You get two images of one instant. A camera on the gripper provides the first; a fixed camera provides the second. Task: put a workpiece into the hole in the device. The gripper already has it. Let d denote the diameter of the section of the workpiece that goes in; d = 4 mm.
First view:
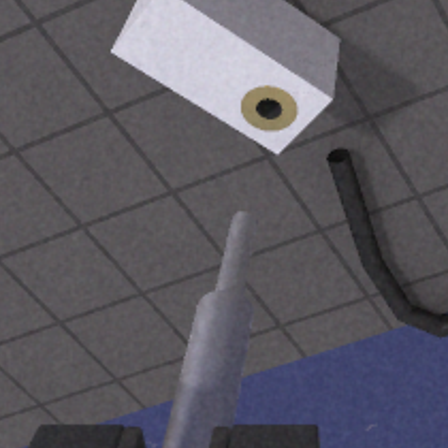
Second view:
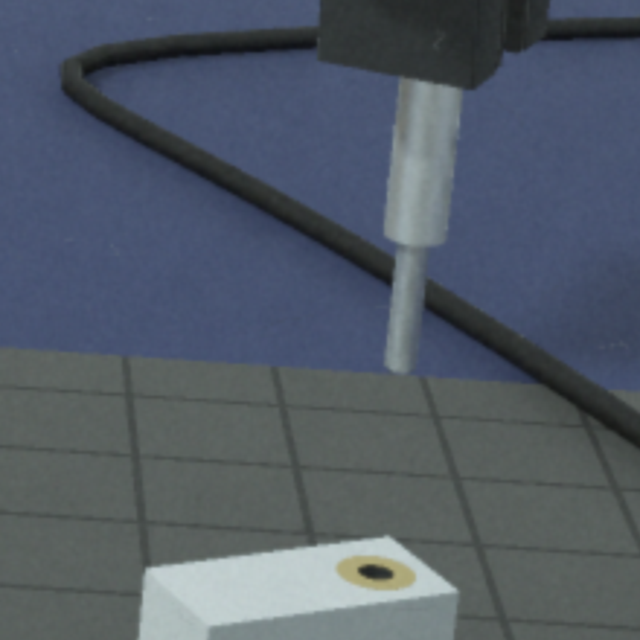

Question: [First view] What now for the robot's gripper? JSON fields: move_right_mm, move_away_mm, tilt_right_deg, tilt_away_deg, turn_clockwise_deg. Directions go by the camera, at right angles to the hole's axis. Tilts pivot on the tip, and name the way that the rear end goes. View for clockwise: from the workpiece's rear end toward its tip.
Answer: {"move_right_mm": 0.0, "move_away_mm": -0.3, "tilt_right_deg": 0, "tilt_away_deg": 0, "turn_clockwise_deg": 0}
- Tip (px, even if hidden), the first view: (245, 218)
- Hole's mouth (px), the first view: (269, 108)
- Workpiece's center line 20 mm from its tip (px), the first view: (223, 321)
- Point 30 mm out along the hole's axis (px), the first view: (243, 226)
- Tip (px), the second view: (399, 370)
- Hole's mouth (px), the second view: (375, 572)
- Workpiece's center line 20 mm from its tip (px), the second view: (416, 220)
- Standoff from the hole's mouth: 27.9 mm
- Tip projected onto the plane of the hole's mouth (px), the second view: (377, 573)
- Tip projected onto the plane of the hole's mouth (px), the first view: (268, 110)
